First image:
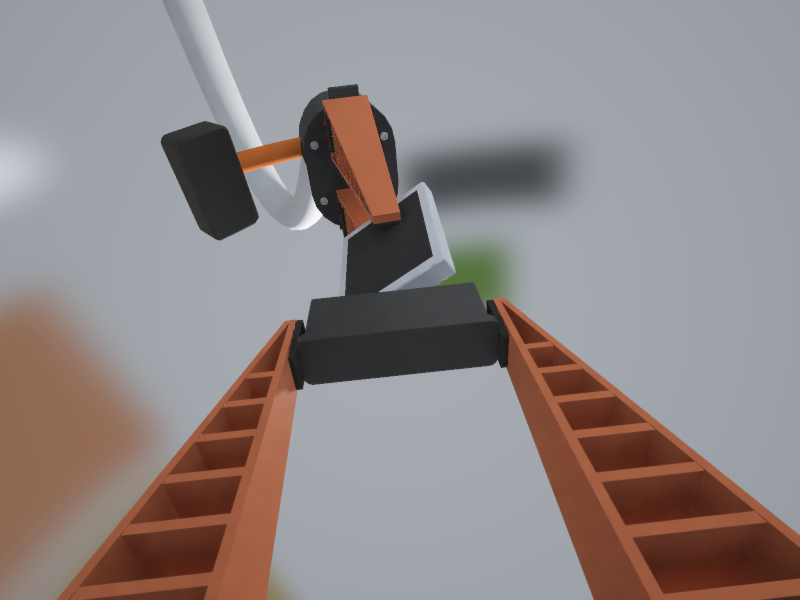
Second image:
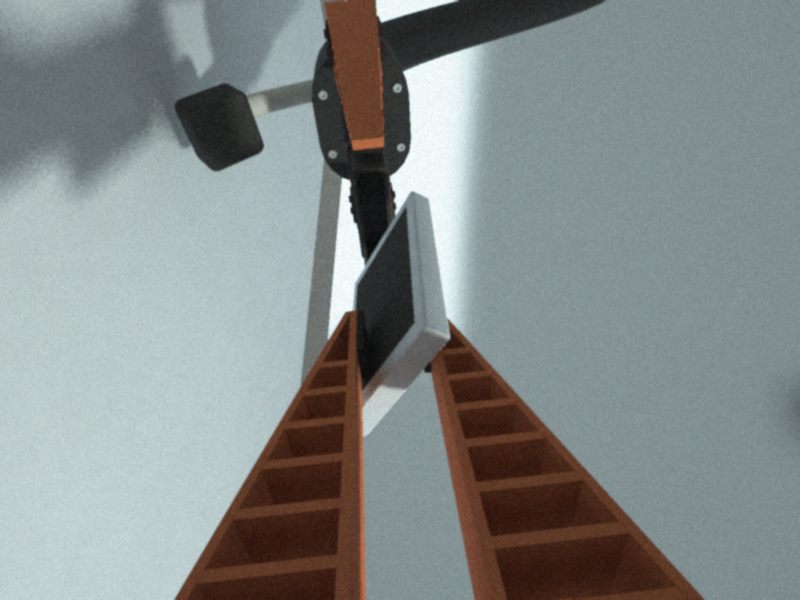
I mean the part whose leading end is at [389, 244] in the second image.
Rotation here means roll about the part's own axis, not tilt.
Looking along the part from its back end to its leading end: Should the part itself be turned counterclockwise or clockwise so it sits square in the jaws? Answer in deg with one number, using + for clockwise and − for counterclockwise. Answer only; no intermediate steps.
-32
